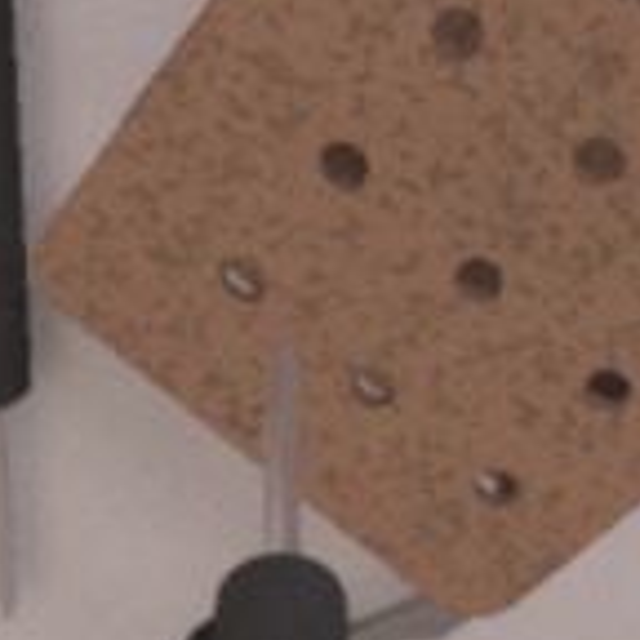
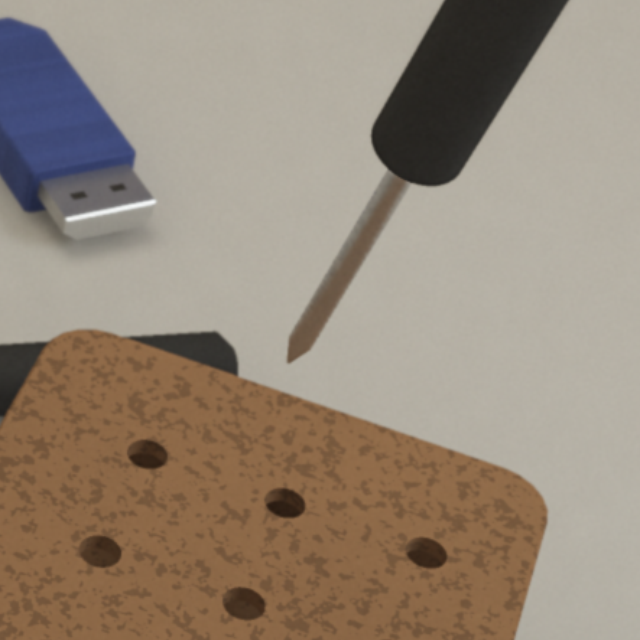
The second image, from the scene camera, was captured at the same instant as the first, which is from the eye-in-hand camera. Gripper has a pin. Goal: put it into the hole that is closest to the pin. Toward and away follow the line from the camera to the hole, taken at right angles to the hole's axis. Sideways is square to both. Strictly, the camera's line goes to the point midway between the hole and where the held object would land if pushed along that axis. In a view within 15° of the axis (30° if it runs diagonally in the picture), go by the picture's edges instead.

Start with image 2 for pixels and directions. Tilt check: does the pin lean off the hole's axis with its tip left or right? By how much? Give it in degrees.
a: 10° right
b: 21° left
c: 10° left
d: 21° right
c
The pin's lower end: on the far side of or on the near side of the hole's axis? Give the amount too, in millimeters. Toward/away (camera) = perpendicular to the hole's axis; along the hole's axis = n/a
3 mm to the near side
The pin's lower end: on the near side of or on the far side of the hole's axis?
Near side
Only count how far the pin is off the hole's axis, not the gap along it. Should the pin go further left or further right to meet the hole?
right
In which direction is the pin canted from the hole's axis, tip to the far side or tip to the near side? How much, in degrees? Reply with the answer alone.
11° to the far side
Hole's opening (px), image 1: (343, 165)
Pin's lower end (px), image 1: (283, 338)
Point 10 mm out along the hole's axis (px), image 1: (315, 219)
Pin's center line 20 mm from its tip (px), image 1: (282, 469)
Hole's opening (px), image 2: (285, 503)
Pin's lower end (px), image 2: (288, 362)
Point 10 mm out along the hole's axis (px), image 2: (302, 438)
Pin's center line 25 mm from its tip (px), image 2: (371, 224)
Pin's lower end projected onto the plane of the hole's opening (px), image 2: (250, 510)
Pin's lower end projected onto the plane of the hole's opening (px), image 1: (347, 209)
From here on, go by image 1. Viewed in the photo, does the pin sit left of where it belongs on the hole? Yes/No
No
